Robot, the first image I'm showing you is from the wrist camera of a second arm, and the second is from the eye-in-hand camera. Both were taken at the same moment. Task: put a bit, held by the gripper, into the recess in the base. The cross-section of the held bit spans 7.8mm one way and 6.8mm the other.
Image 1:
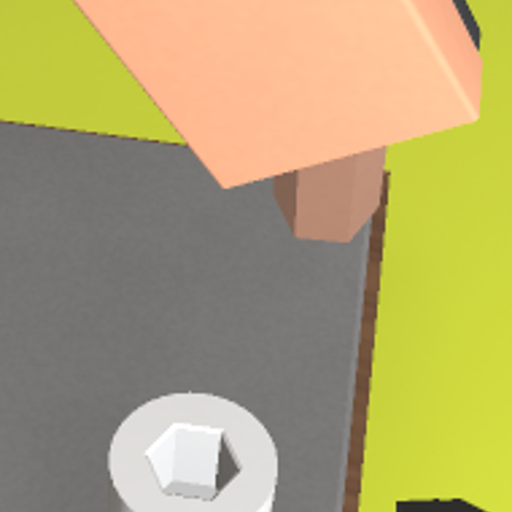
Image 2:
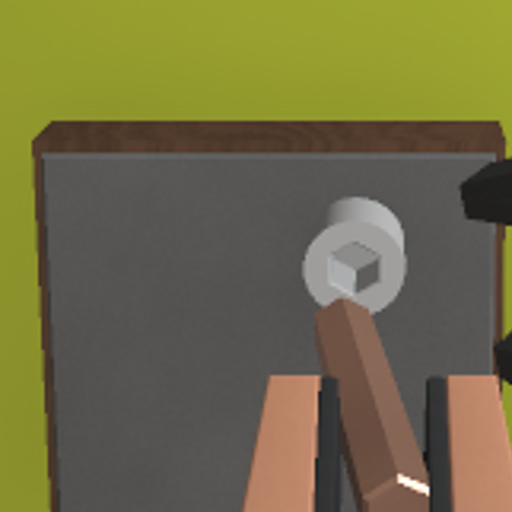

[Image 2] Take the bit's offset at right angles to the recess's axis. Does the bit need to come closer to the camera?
No.

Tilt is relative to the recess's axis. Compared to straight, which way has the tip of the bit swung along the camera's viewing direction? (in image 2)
Toward the camera

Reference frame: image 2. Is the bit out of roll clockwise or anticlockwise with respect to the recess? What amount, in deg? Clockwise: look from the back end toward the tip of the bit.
0°

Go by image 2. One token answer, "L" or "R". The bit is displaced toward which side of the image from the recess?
L

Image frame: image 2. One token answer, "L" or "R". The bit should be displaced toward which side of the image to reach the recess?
R

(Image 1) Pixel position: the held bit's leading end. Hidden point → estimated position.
x=325, y=204

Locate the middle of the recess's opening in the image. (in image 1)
x=193, y=461

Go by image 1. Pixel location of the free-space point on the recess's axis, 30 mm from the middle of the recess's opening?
x=213, y=246

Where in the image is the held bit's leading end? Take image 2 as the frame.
x=341, y=323

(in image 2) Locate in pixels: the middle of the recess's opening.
x=354, y=269

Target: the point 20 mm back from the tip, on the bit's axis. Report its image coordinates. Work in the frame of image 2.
x=368, y=414

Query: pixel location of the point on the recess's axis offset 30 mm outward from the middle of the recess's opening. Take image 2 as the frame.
x=348, y=362

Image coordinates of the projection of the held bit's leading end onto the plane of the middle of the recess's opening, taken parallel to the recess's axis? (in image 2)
x=350, y=219

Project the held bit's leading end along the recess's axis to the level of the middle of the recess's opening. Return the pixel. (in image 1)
x=280, y=468

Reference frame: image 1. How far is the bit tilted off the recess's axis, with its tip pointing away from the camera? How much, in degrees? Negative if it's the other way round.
11

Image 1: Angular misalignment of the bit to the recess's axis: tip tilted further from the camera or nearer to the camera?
Further
